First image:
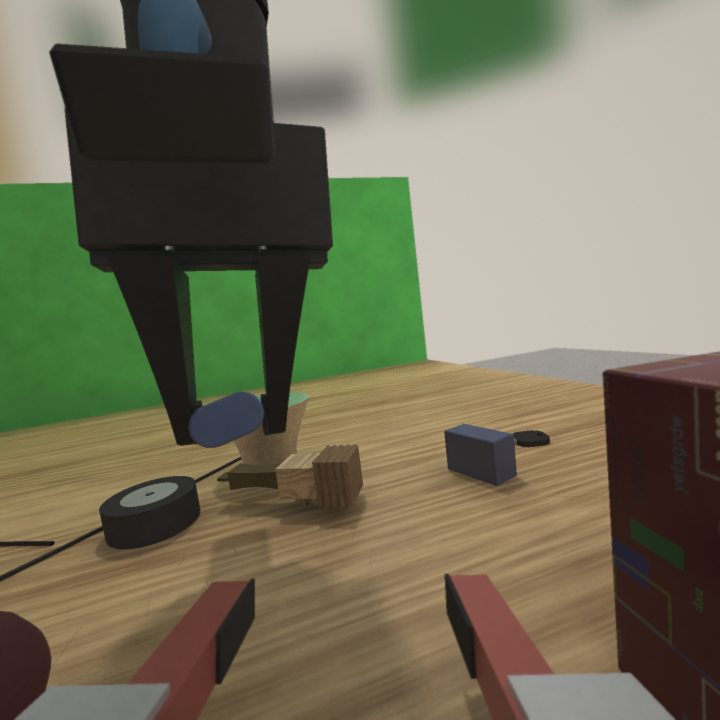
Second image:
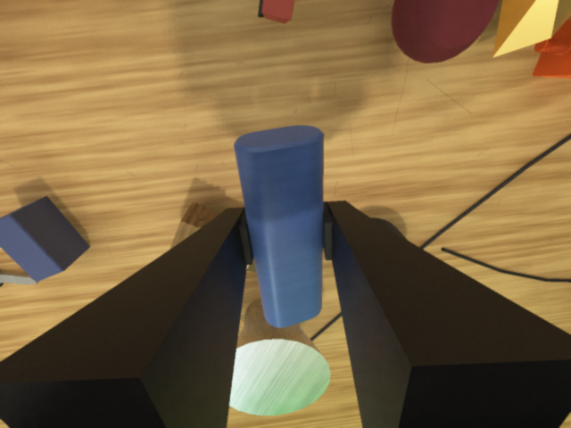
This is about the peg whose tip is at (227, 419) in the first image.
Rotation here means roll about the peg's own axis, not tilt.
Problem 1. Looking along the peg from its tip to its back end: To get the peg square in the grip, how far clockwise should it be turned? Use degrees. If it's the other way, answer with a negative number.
17
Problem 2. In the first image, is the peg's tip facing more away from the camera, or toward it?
Toward
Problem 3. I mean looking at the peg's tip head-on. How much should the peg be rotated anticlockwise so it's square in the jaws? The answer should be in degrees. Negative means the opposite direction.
-17
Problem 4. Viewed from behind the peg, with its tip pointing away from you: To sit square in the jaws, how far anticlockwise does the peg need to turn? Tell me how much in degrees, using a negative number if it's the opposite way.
17
